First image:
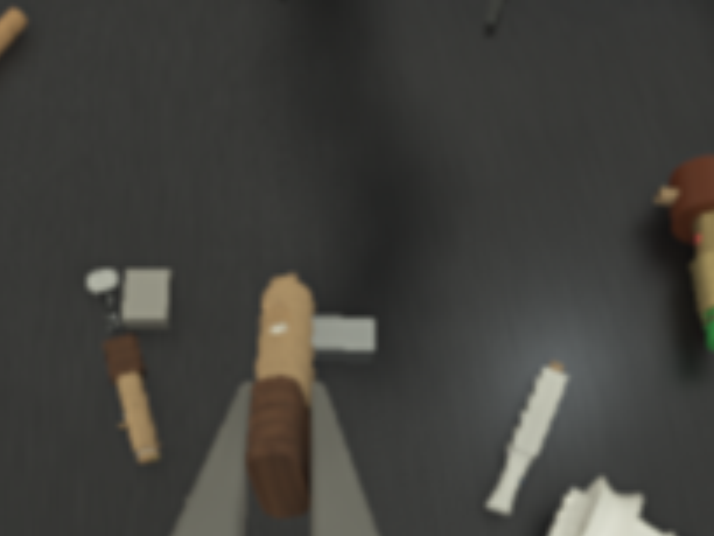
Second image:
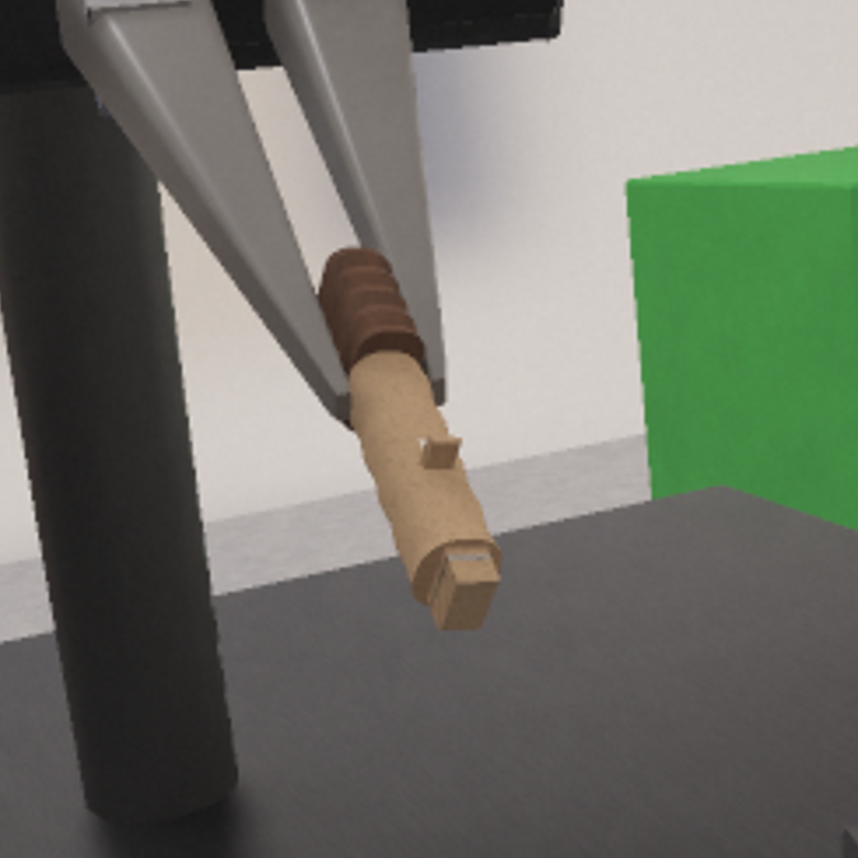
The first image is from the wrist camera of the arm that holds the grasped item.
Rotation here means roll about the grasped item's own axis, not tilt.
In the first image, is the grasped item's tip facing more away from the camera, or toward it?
Away
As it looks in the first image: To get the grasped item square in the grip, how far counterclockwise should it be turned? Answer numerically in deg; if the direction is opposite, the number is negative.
-12.5
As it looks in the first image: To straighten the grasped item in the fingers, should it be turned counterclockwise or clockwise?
Clockwise
